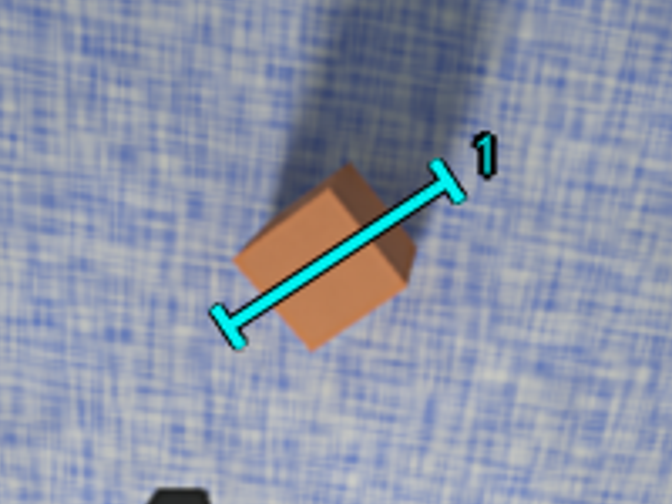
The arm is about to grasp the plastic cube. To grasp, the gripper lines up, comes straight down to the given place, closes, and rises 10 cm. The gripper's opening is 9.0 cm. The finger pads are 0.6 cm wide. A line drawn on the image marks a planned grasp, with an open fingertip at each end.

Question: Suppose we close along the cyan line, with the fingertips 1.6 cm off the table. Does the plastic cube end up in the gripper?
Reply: Yes.
